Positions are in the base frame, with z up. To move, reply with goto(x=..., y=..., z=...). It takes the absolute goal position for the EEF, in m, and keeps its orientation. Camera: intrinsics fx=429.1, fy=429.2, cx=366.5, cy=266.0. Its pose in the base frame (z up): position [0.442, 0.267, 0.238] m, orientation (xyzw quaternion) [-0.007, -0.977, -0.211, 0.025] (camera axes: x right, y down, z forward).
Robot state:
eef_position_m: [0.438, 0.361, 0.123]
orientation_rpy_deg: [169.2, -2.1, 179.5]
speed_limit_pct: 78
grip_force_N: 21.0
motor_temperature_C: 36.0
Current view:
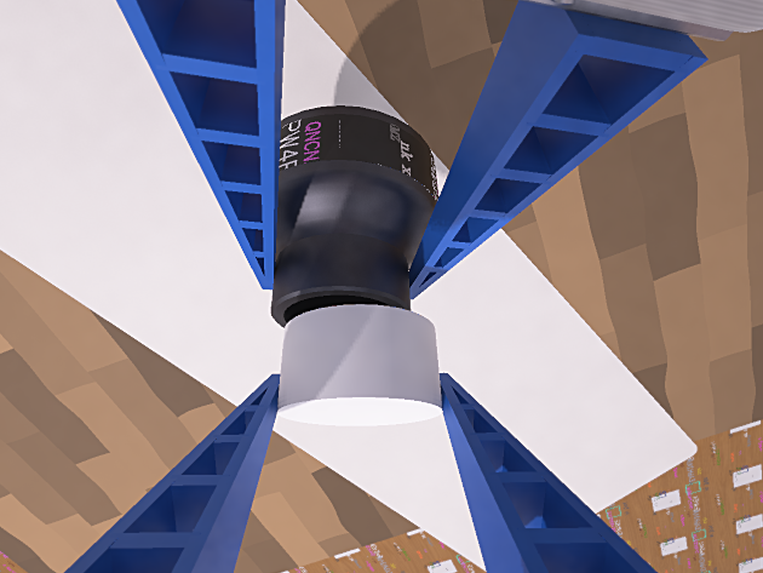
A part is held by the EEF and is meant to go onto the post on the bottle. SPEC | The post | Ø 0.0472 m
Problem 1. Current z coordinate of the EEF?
0.123 m
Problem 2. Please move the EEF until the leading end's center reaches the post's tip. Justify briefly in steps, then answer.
Now at [0.438, 0.361, 0.123]
Move by [0.006, -0.005, -0.002]
x: 0.438 + 0.006 = 0.444
y: 0.361 - 0.005 = 0.356
z: 0.123 - 0.002 = 0.121
Final answer: goto(x=0.444, y=0.356, z=0.121)
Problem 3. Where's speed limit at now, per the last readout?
78%
